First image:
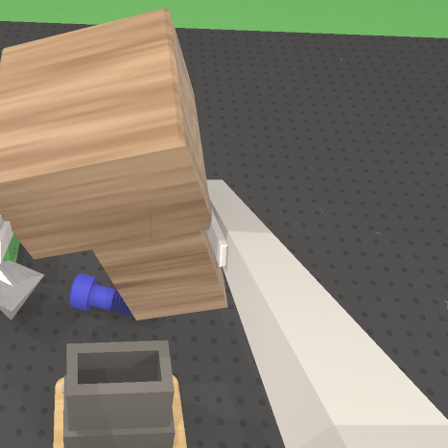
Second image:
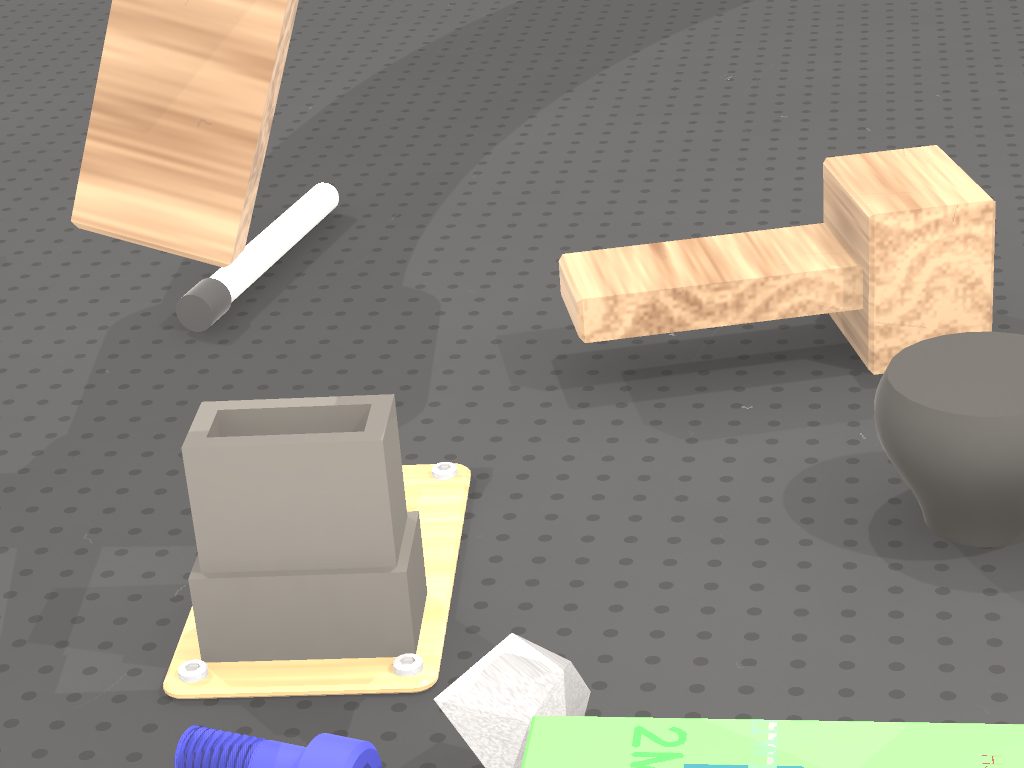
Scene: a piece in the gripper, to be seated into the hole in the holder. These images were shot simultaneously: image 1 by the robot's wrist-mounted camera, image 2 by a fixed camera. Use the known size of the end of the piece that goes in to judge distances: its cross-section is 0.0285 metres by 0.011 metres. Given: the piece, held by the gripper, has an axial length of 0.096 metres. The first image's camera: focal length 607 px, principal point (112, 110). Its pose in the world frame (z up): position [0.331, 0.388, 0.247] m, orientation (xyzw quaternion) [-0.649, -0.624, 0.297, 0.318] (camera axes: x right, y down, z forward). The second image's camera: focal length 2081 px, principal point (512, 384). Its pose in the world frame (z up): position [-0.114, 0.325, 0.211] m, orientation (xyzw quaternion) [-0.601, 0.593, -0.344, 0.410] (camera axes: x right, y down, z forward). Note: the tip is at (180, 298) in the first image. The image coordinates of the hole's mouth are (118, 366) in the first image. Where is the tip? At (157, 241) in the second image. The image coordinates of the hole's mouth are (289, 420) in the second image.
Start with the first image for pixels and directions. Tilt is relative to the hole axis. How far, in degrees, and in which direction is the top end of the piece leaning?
16° to the left
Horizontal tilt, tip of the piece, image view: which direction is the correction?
Left
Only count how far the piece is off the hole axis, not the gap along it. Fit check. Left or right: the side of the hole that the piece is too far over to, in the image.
Right
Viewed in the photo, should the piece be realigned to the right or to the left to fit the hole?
Left
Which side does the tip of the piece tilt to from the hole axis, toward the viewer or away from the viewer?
Away
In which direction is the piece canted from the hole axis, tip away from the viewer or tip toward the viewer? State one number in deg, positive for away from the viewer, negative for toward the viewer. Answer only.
10
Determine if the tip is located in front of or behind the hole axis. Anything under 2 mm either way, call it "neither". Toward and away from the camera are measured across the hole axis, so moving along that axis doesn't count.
Behind
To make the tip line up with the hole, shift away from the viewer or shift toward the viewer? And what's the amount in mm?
5 mm toward
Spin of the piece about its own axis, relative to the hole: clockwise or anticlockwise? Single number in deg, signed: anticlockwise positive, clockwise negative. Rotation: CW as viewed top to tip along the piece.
-3
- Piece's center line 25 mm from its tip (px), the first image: (161, 259)
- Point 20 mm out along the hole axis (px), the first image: (120, 335)
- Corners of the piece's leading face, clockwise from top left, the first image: (139, 292), (220, 279), (224, 305), (140, 317)
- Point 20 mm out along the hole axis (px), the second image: (276, 320)
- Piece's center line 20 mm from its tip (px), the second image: (179, 132)
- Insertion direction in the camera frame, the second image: [0.07, 0.90, 0.43]
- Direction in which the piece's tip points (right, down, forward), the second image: [-0.25, 0.91, 0.32]
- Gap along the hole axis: 37 mm
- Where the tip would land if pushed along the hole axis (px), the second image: (186, 428)
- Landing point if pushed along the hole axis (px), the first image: (172, 360)
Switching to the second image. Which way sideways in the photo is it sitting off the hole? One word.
left
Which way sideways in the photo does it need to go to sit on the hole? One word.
right
